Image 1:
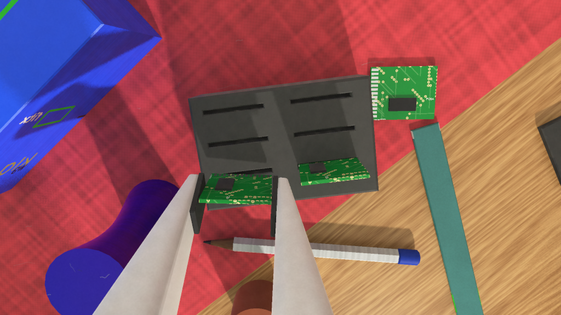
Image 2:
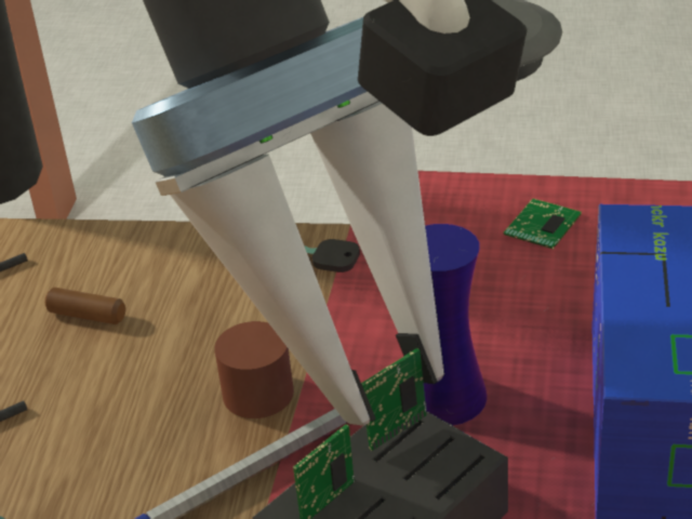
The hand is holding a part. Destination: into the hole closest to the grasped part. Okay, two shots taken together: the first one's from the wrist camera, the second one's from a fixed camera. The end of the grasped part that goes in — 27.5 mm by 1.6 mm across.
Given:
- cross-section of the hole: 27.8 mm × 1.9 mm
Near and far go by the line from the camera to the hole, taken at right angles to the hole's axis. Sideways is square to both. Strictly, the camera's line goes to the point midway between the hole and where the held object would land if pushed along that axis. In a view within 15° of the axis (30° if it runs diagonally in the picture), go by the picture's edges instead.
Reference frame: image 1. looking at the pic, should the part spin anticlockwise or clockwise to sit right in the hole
anticlockwise
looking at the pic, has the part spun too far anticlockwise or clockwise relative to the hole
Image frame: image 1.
clockwise
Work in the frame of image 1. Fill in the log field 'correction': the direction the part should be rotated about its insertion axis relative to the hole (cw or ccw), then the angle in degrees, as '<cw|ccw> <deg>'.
ccw 9.3
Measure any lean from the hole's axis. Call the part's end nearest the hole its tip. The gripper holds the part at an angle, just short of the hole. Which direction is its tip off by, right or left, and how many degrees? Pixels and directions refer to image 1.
Left, 2.3 degrees
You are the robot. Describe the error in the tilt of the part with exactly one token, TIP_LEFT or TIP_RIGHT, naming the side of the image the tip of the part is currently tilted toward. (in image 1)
TIP_LEFT
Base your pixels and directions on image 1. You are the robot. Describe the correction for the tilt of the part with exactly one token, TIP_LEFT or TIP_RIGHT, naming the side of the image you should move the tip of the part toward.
TIP_RIGHT
